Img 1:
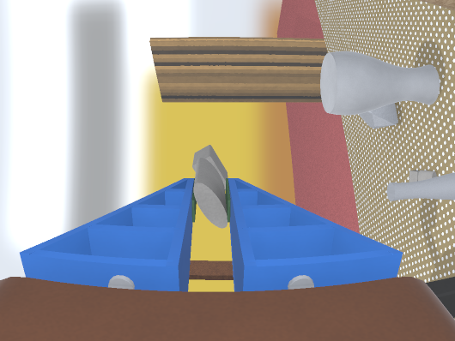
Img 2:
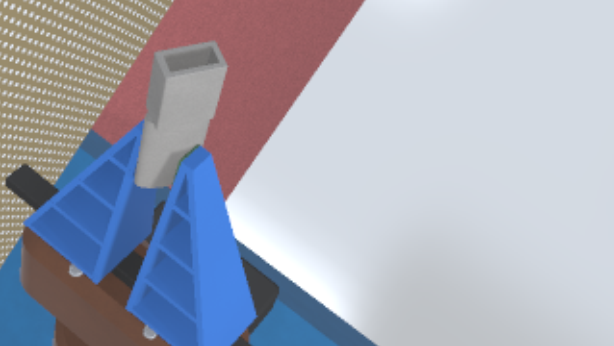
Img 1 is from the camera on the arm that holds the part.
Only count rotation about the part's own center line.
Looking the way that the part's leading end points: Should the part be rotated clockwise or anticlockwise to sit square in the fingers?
clockwise

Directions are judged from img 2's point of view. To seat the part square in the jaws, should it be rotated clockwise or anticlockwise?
anticlockwise

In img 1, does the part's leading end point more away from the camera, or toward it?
away
